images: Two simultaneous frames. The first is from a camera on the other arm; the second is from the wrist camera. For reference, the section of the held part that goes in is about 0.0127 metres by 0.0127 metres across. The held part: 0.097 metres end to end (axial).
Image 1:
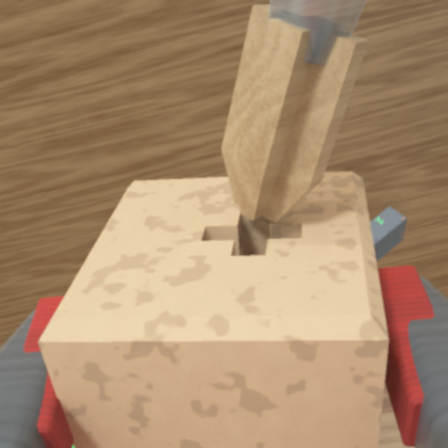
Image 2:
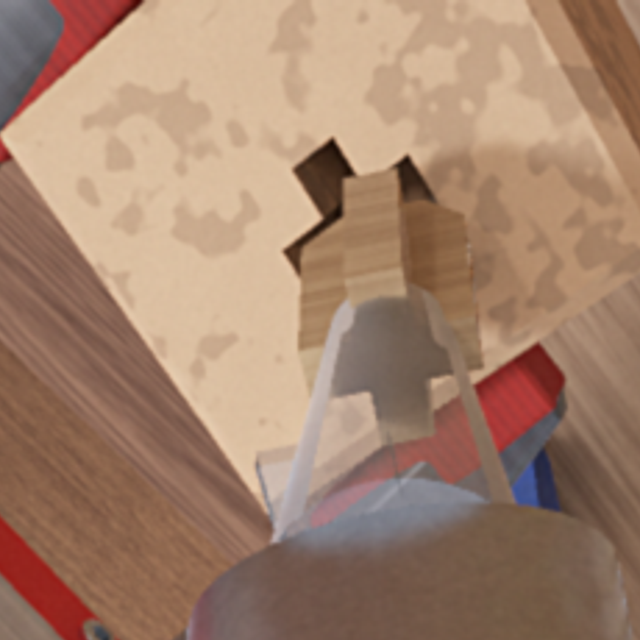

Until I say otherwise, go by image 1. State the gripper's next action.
Tilt the held part's tail end 17.7° to the left, pivoting on its tip. Turn it 24.8° anticlockwise, as seen from its tail end. Shift the held part 1.0 mm to the left and 2.5 mm nearer to the camera. Then slide it straight in.

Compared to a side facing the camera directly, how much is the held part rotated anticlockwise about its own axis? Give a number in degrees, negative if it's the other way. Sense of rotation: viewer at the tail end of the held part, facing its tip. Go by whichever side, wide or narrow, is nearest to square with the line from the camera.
-22.2

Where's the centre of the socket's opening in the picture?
(252, 232)

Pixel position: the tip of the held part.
(258, 210)

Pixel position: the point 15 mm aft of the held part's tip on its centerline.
(291, 93)

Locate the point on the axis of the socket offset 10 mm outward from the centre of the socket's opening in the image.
(247, 155)

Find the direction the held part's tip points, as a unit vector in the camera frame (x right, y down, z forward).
[-0.22, 0.74, 0.63]

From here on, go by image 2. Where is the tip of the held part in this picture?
(385, 220)

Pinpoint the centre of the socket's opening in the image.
(358, 227)

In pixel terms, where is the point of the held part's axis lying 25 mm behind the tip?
(392, 378)

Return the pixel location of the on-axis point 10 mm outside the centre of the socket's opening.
(333, 251)

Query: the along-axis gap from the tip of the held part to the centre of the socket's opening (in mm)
1.7 mm

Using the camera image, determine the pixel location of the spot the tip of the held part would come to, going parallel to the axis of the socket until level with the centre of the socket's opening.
(389, 216)

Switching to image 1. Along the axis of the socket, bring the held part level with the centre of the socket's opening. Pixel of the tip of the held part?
(259, 223)

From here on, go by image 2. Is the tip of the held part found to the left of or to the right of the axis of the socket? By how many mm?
Right, 2.6 mm

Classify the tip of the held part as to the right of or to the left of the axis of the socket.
Right

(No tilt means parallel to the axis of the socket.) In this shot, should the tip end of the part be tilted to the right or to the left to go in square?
It should be tilted to the right.

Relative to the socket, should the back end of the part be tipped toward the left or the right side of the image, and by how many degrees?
Toward the left side, 10.8 degrees
